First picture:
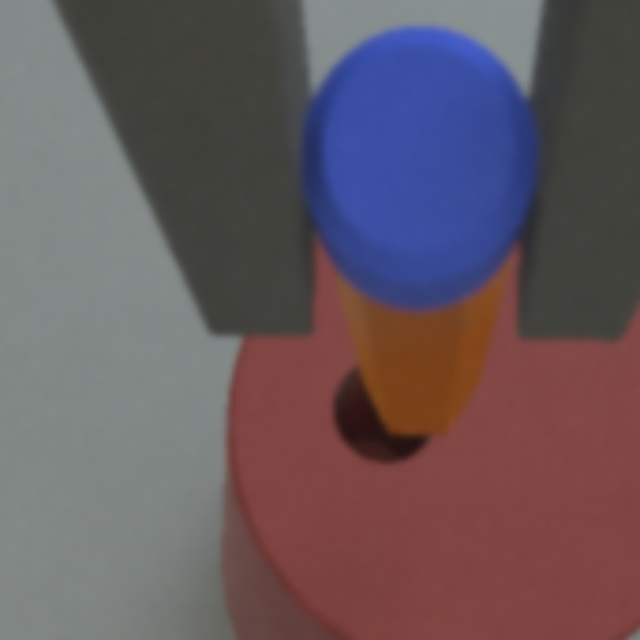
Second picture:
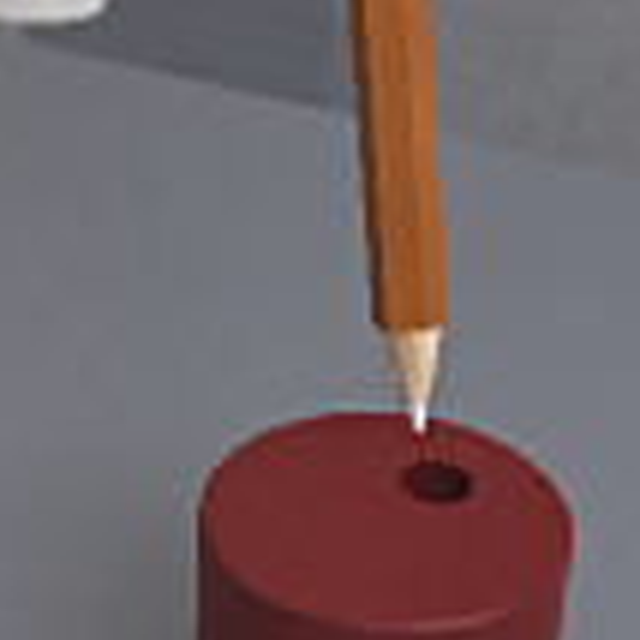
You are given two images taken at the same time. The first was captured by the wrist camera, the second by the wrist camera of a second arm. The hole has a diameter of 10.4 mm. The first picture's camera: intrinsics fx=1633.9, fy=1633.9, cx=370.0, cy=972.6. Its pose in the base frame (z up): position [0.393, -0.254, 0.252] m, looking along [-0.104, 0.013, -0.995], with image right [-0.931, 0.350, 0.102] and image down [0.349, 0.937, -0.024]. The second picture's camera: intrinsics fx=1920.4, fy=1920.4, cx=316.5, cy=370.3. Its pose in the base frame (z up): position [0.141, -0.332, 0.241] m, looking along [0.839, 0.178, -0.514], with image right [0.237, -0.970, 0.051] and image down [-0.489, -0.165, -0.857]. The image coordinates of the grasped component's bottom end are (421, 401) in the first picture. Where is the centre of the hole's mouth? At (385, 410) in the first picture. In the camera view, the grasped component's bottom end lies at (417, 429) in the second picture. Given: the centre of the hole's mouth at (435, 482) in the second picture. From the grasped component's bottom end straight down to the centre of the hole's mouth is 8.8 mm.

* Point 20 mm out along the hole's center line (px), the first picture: (411, 325)
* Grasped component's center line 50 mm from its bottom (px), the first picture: (420, 306)
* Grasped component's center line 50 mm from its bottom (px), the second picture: (391, 52)
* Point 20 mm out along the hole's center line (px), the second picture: (448, 355)
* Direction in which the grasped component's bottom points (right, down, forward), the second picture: [0.08, 0.95, 0.29]
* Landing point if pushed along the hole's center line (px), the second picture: (412, 484)
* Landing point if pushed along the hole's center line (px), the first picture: (409, 434)

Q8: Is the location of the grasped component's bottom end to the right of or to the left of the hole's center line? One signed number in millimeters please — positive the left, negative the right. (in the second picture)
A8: +3.1

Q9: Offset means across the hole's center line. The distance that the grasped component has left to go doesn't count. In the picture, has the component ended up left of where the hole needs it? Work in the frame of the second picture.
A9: Yes

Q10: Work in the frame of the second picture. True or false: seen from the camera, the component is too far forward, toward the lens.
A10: True

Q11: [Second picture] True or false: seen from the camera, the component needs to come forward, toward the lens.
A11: False

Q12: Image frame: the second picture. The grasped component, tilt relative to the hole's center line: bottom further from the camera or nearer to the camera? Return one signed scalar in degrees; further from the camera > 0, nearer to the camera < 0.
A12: -13.5

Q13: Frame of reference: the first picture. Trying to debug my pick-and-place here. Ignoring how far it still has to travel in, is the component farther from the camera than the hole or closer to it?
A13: Closer
